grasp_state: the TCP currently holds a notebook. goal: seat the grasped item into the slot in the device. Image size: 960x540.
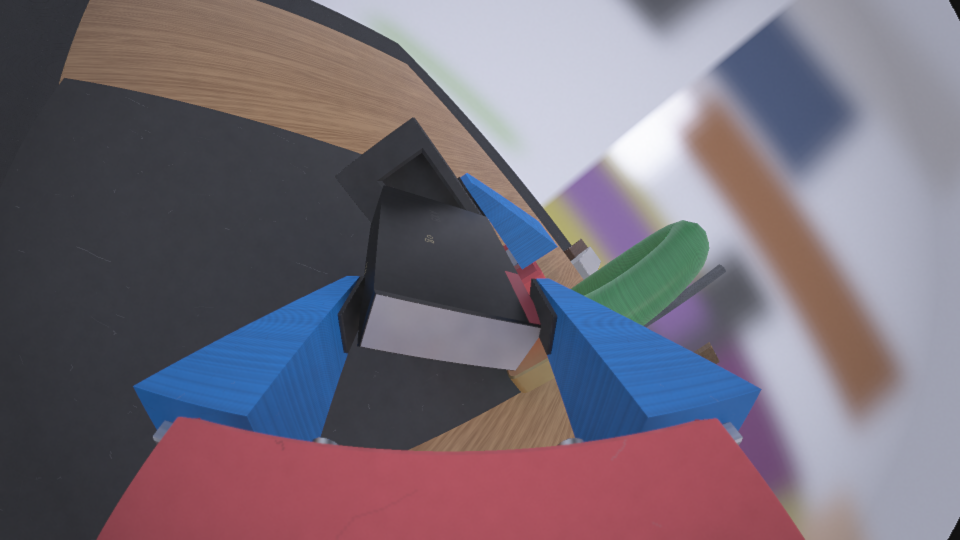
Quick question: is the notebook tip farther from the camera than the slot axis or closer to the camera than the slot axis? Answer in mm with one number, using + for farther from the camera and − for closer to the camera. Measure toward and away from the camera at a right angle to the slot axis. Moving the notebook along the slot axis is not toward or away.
1.9

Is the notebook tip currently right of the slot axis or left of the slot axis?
Left

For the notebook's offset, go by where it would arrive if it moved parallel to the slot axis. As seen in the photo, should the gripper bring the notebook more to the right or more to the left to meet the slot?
It should bring it more to the right.

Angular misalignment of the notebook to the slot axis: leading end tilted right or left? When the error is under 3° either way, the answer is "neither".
Left

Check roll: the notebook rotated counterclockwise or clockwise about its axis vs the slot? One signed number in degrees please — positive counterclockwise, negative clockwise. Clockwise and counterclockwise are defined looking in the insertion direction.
34.8

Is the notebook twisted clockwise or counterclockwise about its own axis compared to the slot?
Counterclockwise

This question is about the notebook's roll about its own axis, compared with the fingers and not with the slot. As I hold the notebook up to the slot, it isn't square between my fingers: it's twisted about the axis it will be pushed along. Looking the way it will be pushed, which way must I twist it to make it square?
Counterclockwise

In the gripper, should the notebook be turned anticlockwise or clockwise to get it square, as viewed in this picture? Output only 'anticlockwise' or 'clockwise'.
anticlockwise

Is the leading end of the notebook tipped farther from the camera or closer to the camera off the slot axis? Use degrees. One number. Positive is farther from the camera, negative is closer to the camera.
-8.4

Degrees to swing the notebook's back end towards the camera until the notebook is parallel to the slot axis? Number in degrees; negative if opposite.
8.4
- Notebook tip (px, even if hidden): [429, 220]
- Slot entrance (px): [433, 211]
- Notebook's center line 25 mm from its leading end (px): [433, 242]
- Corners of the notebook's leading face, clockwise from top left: [383, 185], [485, 217], [469, 250], [371, 223]
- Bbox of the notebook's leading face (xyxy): [371, 185, 485, 250]
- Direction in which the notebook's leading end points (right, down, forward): [-0.19, -0.55, 0.82]
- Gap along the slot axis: 11.4 mm
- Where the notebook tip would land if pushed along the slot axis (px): [429, 214]
